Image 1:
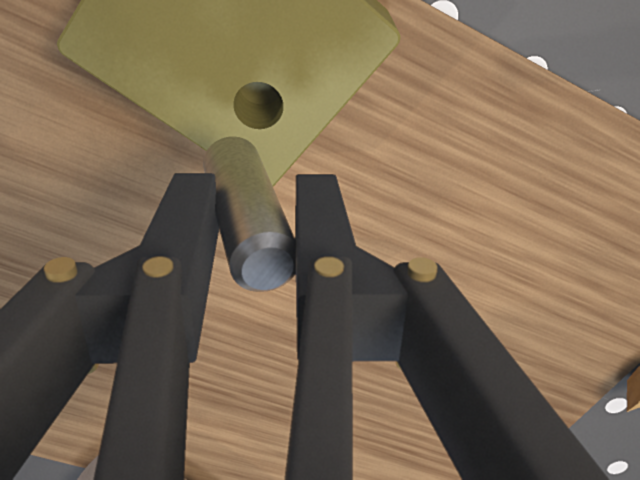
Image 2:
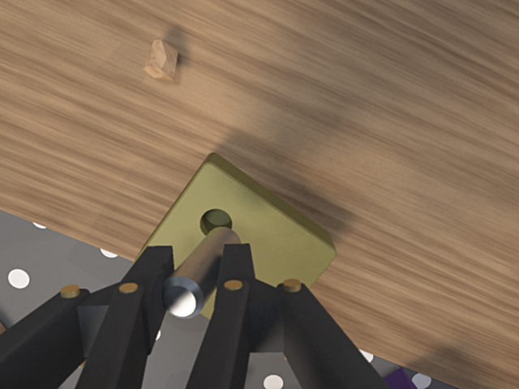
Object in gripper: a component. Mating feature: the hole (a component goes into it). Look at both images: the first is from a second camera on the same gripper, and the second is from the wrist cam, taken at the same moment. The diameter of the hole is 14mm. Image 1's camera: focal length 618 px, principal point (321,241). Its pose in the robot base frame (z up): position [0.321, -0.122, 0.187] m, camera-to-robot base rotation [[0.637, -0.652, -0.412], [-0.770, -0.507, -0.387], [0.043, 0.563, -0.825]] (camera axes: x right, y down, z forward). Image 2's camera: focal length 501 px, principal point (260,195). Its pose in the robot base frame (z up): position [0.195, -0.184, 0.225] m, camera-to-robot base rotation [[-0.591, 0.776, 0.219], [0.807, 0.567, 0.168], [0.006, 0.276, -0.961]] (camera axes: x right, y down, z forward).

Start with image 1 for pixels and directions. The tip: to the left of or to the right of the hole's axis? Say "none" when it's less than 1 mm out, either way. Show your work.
Tip at (230,159), hole at (258,106)
Gap along the axis ≈ 27.8 mm
Pushed straight in, it lands at (238,114)
Its miss has a component of 19.1 px to the left
Scale that way ≈ 3.61 px/mm
Offset = 19.1 / 3.61 = 5.3 mm
Final answer: left

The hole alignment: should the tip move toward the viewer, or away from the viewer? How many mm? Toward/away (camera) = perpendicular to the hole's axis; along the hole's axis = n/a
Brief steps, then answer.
Image 1: tip at (230,159), hole at (258,106)
Image 2: tip at (225,242), hole at (216,224)
Let g be the gap along the axis, d the offset away from image 1's camera, and s the offset to the right in image 1
s ≈ -5.3 mm
In image 1 it looks 13.4 mm out along the axis: 0.38 g + 0.93 d + 0.04 s = 13.4
In image 2 it looks 5.7 mm out along the axis: 0.34 g - 0.93 d + 0.1 s = 5.7
Solving: g = 27.6 mm, d = 3.4 mm
Final answer: 3.4 mm toward

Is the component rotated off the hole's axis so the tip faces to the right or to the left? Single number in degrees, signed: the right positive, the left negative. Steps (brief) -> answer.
Tip at (230,159)
30 mm back along its center line: (252,223)
If it were straight, that would be at (218,225)
The difference has a component of 32.9 px to the right
At about 4.93 px/mm, that's 32.9 / 4.93 = 6.7 mm
Its back end leans asin(6.7 / 30) = 13° that way, so its tip points to the left
Final answer: -13
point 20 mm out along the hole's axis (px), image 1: (255,136)
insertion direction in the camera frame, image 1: [-0.04, -0.56, 0.82]
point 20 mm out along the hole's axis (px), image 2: (211,241)
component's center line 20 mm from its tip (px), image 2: (208,264)
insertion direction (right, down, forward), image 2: [-0.01, -0.28, 0.96]
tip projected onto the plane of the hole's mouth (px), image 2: (229,218)

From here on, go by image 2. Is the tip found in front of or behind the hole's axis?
in front

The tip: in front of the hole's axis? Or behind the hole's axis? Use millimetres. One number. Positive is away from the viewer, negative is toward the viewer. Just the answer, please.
-3.8
